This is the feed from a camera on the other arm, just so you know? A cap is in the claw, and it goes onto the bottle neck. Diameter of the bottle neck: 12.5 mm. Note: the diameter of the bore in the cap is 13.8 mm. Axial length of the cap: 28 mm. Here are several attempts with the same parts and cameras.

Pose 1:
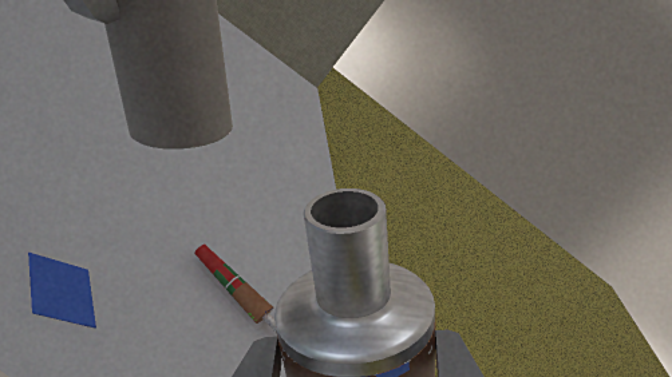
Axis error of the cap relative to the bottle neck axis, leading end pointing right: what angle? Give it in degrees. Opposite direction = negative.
-5
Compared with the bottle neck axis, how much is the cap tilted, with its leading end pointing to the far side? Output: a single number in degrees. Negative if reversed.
-4
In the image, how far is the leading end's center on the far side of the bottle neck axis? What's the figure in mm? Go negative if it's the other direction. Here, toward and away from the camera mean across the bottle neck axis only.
25.1
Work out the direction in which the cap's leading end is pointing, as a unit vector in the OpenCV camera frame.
[-0.04, 0.79, 0.62]
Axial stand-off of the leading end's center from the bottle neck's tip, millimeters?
4.3 mm

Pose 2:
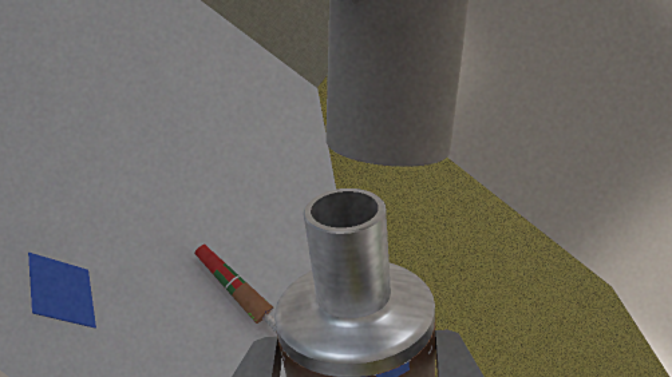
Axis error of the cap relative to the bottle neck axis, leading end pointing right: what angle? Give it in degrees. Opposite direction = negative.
-8
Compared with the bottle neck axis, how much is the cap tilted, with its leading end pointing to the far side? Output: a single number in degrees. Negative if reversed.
-11
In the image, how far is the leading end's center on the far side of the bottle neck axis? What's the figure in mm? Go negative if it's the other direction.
-5.9
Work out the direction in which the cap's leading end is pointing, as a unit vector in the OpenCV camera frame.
[-0.10, 0.85, 0.52]
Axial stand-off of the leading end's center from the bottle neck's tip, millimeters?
12.7 mm

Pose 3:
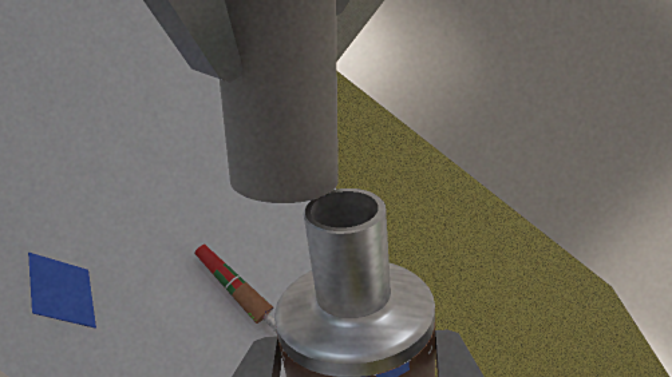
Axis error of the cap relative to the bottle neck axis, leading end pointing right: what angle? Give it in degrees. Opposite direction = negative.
-6
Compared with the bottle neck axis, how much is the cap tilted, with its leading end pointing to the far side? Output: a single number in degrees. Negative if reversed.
-7
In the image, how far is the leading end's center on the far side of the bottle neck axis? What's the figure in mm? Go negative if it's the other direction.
7.3
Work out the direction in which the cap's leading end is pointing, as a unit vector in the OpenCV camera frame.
[-0.06, 0.82, 0.57]
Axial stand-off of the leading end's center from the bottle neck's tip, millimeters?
1.4 mm

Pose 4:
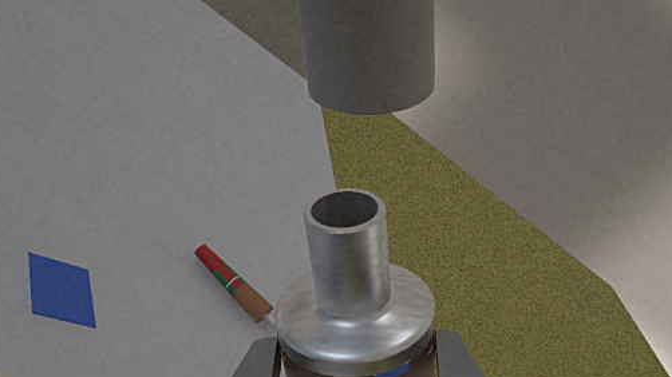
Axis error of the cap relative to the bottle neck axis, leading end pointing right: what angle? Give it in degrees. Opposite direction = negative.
0
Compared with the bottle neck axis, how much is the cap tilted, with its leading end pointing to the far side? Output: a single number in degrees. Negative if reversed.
0
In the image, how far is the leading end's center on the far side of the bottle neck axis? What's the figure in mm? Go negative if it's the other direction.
-1.7
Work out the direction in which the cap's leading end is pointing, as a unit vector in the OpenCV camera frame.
[0.02, 0.73, 0.68]
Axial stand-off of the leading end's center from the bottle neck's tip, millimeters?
19.1 mm

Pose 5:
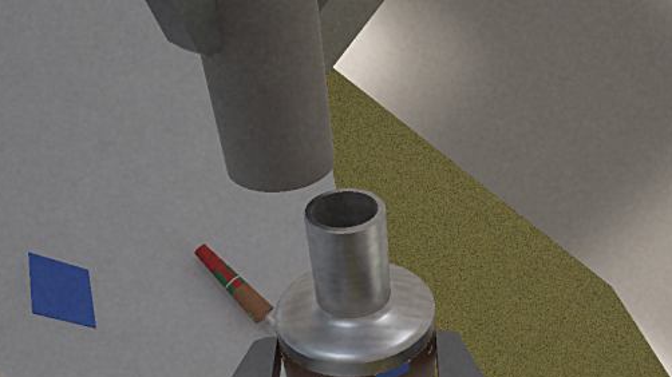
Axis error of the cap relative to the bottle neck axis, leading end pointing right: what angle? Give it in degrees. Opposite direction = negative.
0
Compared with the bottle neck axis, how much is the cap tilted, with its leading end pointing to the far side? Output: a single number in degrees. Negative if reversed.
0
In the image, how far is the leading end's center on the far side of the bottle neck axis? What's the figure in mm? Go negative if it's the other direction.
8.3
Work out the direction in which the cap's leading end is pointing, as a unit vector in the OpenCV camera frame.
[0.02, 0.73, 0.68]
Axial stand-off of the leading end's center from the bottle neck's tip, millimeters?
3.8 mm

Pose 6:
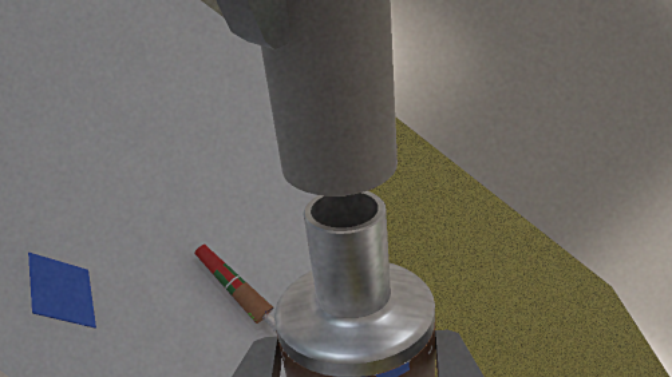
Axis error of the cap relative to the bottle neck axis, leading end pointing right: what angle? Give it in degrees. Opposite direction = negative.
0
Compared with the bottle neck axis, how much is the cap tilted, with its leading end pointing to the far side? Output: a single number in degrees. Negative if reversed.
0
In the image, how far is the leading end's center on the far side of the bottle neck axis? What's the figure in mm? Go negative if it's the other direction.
0.0
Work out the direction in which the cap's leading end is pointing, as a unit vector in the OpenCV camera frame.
[0.02, 0.73, 0.68]
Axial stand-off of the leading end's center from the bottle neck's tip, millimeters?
7.1 mm

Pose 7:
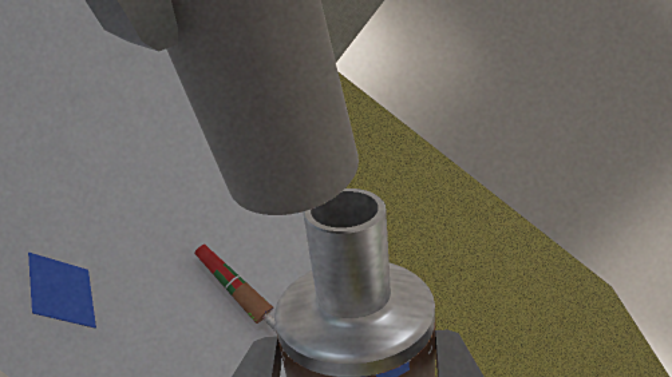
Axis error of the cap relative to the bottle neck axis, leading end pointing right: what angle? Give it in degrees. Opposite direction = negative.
8
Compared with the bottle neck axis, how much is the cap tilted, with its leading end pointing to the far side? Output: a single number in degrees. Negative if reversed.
7
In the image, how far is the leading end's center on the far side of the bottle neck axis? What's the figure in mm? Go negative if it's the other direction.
-11.7
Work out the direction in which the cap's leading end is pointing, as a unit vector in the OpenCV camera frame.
[0.13, 0.62, 0.78]
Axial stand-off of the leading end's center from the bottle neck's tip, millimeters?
13.4 mm

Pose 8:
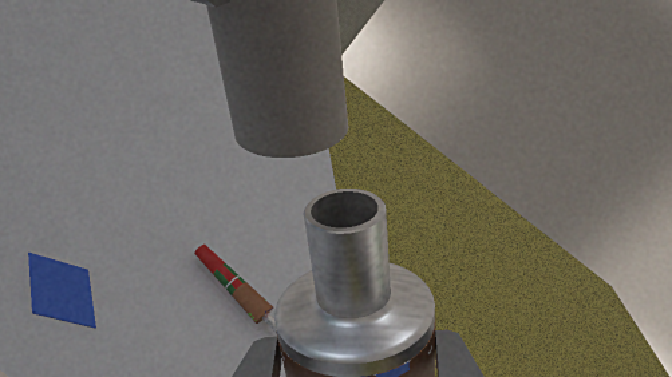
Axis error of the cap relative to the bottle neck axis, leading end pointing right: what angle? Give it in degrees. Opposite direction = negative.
0
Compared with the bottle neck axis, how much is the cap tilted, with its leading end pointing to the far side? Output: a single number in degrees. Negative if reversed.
0
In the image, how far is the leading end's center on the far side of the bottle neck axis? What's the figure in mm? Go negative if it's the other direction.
6.1
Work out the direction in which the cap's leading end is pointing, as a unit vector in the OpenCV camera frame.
[0.02, 0.73, 0.68]
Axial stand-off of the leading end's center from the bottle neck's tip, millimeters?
10.2 mm
